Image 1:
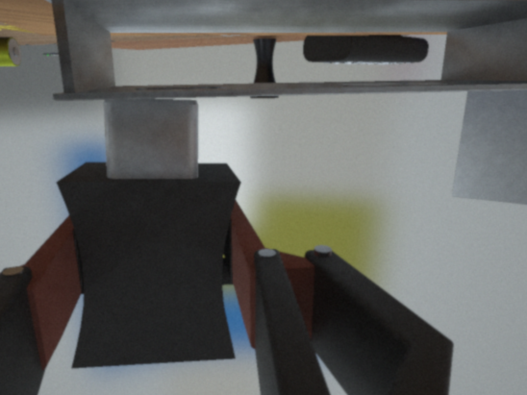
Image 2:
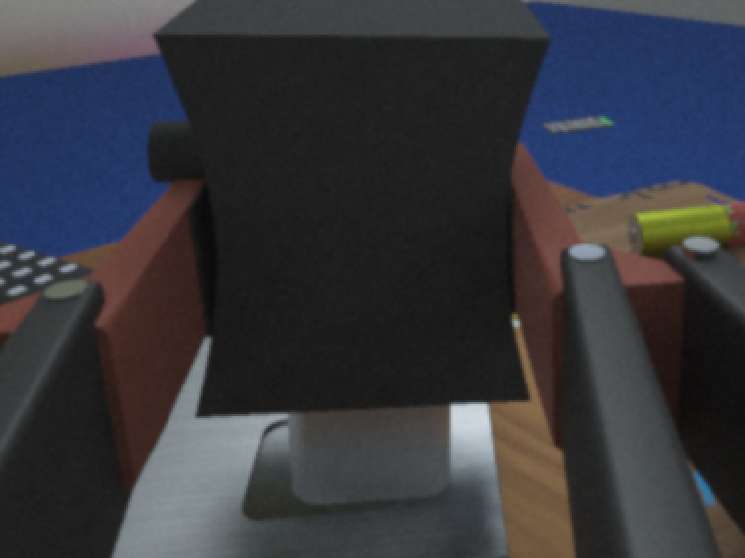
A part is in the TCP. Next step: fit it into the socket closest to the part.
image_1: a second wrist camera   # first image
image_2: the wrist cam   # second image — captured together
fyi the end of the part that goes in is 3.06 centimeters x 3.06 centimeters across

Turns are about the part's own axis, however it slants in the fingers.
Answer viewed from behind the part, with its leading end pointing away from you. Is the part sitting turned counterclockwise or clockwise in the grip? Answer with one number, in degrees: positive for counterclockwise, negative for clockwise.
-0.1

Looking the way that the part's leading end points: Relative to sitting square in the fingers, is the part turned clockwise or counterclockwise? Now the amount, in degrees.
0.1 degrees clockwise

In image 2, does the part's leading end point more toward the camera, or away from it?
Away

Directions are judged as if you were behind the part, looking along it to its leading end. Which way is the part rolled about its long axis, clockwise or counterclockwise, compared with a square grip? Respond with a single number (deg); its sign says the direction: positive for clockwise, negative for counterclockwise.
0.1
